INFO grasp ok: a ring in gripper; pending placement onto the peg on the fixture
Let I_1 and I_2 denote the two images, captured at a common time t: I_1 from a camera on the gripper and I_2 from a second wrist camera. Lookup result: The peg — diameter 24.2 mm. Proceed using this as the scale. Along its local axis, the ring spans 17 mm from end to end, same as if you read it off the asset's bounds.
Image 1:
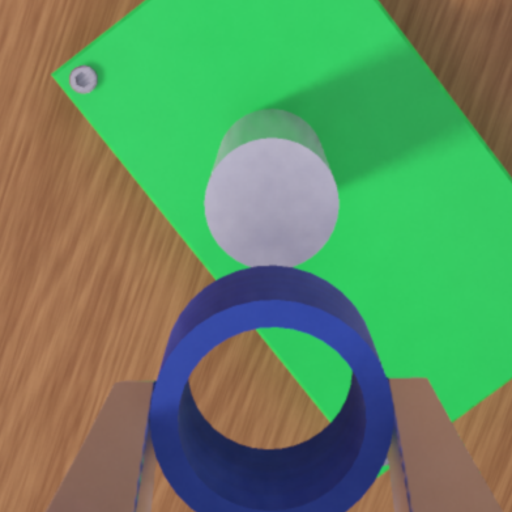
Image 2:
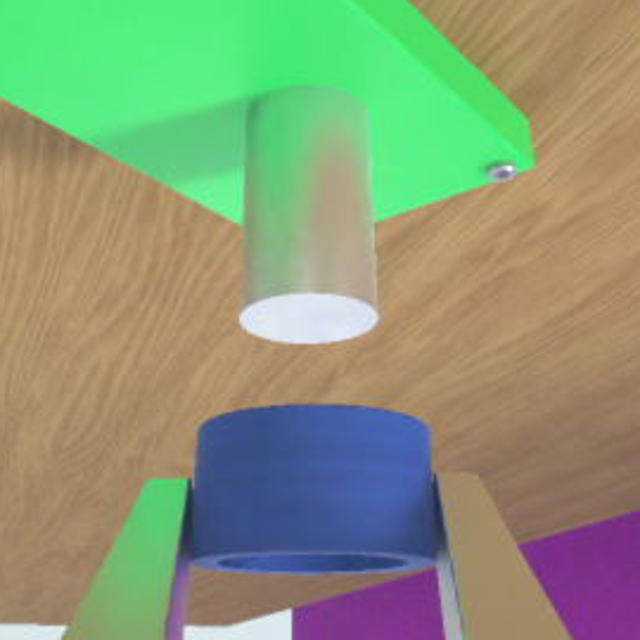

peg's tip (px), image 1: [271, 204]
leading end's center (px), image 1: [270, 369]
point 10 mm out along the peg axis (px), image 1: [272, 218]
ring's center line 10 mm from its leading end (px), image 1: [271, 396]
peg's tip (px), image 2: [308, 320]
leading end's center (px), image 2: [313, 431]
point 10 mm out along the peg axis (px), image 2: [309, 376]
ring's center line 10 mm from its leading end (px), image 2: [313, 506]
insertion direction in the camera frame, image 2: [-0.02, -0.87, 0.50]
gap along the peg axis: 24.4 mm
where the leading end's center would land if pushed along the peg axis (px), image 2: [311, 273]
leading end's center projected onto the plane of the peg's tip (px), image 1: [269, 312]
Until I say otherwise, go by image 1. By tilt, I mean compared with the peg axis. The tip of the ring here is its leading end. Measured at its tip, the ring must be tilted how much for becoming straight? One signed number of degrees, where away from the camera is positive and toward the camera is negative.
-2°
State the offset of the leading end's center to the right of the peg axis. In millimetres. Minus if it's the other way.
-0.6
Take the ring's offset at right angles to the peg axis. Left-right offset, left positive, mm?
0.6 mm
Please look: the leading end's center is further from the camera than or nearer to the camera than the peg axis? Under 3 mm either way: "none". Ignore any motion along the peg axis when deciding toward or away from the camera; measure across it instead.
further
